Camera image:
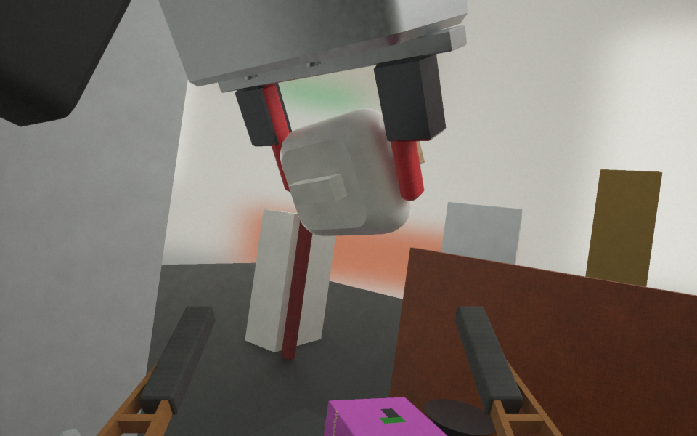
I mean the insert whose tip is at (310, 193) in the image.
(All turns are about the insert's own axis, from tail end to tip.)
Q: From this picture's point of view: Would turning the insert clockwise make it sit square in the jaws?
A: Yes
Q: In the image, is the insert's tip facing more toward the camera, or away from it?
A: Toward
